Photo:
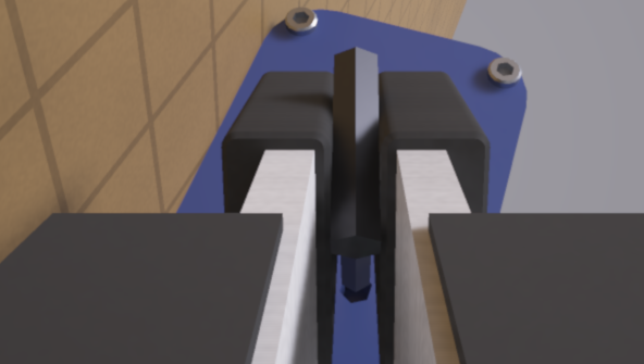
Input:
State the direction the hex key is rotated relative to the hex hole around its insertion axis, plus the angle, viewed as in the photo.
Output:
counterclockwise, 18°
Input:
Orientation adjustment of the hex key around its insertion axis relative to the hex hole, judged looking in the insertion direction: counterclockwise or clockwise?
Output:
clockwise
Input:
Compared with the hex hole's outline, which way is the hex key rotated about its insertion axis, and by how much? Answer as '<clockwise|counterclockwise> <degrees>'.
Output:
counterclockwise 18
